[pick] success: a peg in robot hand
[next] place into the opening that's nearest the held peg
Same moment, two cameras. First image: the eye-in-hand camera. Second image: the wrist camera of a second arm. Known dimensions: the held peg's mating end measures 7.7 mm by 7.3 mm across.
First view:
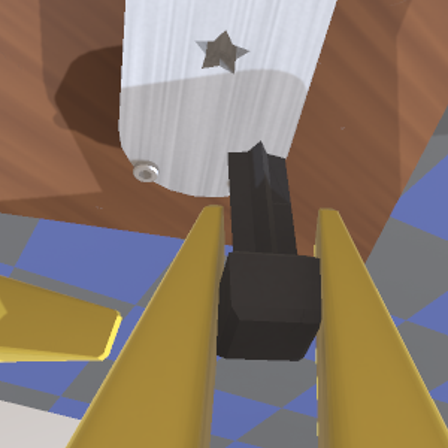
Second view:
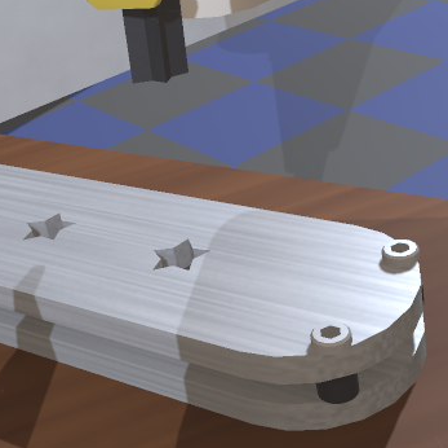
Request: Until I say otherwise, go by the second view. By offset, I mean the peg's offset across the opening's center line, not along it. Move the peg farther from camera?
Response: No

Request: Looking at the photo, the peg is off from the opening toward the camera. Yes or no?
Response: No

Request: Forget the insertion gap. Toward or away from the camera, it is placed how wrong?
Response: Too far away from the camera

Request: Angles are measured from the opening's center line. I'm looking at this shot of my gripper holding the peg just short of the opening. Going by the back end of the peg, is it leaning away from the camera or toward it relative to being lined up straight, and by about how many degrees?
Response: Away from the camera, 5°

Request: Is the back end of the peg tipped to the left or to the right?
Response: right

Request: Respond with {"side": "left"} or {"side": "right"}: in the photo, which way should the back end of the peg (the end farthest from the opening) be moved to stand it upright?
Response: {"side": "left"}

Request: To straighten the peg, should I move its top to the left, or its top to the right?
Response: Top to the left

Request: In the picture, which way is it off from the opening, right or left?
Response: right

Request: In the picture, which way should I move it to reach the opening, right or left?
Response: left
